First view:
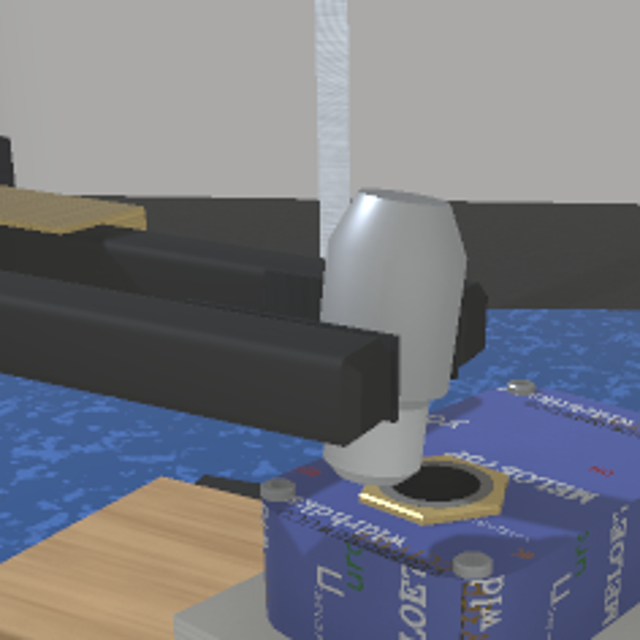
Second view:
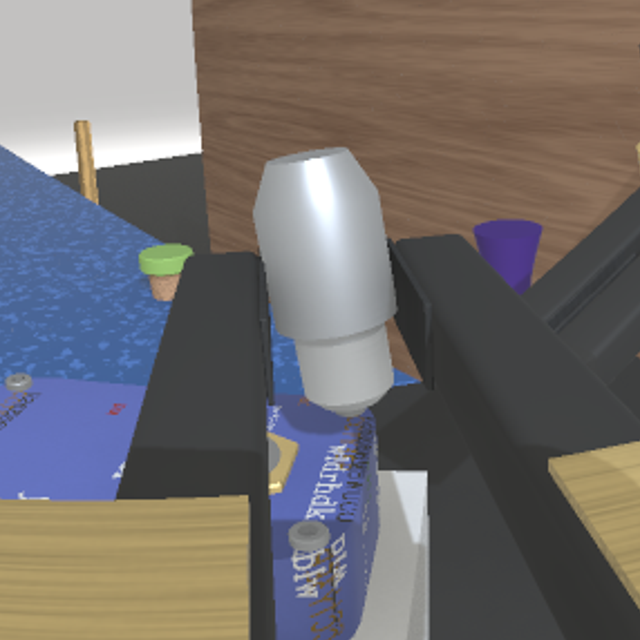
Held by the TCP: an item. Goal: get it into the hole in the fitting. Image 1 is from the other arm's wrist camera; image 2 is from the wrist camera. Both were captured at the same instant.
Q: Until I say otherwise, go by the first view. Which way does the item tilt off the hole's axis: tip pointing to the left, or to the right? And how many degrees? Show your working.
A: Tip at (370, 473)
30 mm back along its center line: (395, 268)
If it were straight, that would be at (369, 269)
The difference has a component of 25.7 px to the right
At about 7.38 px/mm, that's 25.7 / 7.38 = 3.5 mm
Its back end leans asin(3.5 / 30) = 7° that way, so its tip points to the left
Final answer: left, 7°
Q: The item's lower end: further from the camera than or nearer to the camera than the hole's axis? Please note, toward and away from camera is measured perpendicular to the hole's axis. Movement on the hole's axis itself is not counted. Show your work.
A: The first view: tip at (370, 473), hole at (435, 483)
The second view: tip at (351, 398), hole at (221, 457)
Let g be the gap along the axis, d the offset away from the first view's camera, and s the offset to the right in the first view
s ≈ -10.1 mm
In the first view it looks 1.2 mm out along the axis: 0.91 g + 0.4 d + 0.01 s = 1.2
In the second view it looks 21.5 mm across the axis (right is positive): -0.94 d - 0.34 s = 21.5
Solving: g = 9.9 mm, d = -19.2 mm
Final answer: nearer
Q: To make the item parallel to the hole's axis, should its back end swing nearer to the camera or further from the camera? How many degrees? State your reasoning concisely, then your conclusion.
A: Tip at (370, 473)
30 mm back along its center line: (395, 268)
If it were straight, that would be at (369, 269)
The difference has a component of 3.5 px further from the camera
At about 1.77 px/mm, that's 3.5 / 1.77 = 2.0 mm
Its back end leans asin(2.0 / 30) = 4° that way, so its tip points nearer to the camera
Final answer: nearer, 4°
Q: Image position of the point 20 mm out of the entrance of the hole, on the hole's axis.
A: (438, 367)
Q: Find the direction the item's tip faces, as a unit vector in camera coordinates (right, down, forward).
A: [-0.15, 0.92, 0.37]
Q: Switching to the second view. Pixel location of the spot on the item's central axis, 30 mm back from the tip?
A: (318, 217)
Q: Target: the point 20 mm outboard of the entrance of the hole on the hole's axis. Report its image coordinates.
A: (208, 348)
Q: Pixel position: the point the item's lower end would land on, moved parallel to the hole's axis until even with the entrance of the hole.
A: (354, 449)
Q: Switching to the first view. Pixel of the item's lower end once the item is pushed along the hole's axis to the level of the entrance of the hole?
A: (370, 534)
